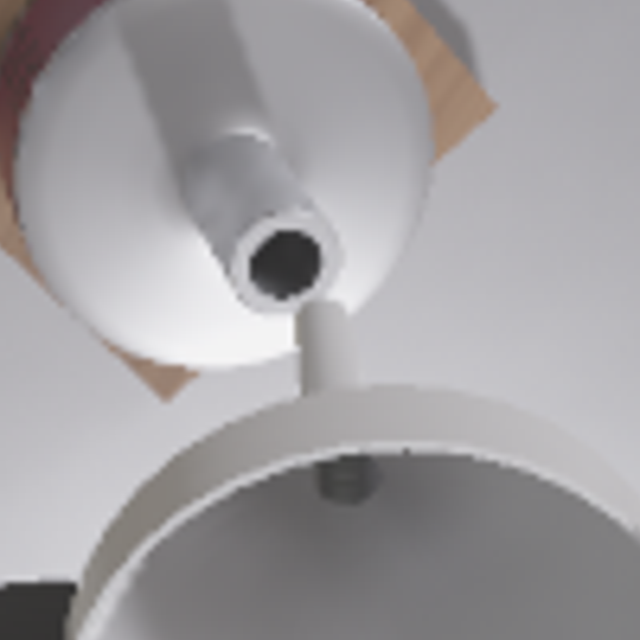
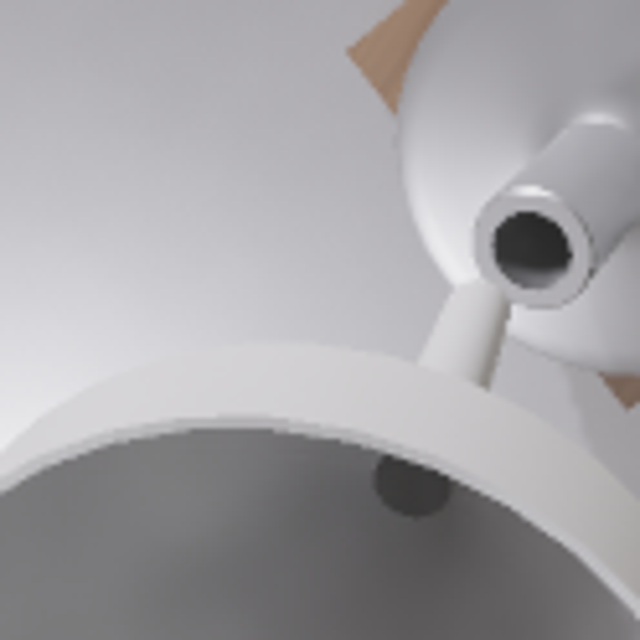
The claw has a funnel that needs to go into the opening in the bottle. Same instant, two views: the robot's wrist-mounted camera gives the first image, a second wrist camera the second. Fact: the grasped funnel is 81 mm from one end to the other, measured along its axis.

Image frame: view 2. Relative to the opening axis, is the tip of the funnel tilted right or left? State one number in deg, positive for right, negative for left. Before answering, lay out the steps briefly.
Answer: Tip at [479, 309]
50 mm back along its center line: [383, 560]
If it were straight, that would be at [264, 547]
The difference has a component of 114.8 px right
At about 11.81 px/mm, that's 114.8 / 11.81 = 9.7 mm
Its back end leans asin(9.7 / 50) = 11° that way, so its tip points left
Final answer: -11
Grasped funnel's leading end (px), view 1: [322, 322]
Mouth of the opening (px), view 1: [285, 265]
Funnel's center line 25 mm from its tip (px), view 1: [338, 421]
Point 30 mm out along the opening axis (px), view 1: [351, 369]
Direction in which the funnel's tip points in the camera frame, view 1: [-0.04, -0.48, 0.88]
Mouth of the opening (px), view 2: [531, 251]
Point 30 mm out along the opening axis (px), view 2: [435, 358]
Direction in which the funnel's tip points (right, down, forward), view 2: [0.11, -0.34, 0.93]
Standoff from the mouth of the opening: 17.2 mm
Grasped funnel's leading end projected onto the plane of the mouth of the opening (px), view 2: [531, 251]
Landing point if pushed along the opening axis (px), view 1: [286, 264]
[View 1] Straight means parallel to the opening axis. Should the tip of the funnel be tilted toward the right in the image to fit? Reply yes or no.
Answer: no
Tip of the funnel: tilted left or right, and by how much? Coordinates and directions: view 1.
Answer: Right by 11°
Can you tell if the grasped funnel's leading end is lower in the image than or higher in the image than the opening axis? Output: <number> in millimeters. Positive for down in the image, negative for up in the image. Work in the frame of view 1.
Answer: -0.1
